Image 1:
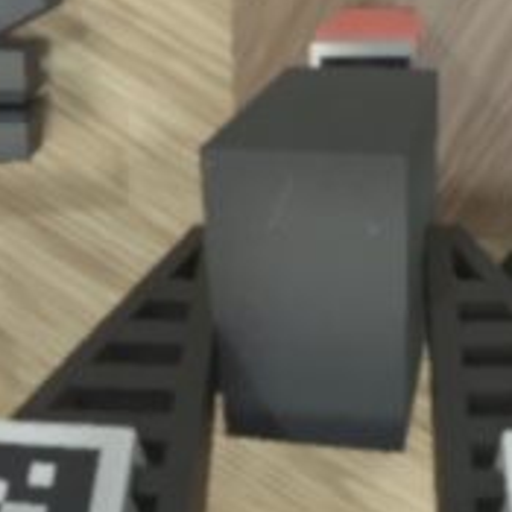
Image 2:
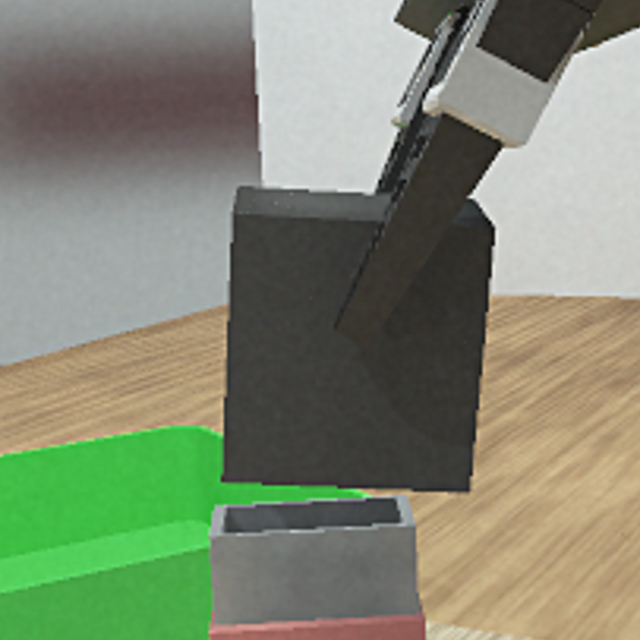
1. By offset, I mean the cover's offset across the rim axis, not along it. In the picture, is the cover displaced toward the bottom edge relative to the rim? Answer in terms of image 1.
Yes

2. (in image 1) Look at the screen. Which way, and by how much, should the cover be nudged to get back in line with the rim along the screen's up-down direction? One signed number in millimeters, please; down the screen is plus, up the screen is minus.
-4.6 mm

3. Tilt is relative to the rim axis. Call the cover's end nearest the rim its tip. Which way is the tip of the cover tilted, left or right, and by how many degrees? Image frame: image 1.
Right, 7 degrees

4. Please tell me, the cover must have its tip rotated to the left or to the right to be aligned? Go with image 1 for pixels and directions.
To the left.

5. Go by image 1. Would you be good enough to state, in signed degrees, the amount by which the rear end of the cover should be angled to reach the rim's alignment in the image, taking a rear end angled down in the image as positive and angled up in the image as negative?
-6°
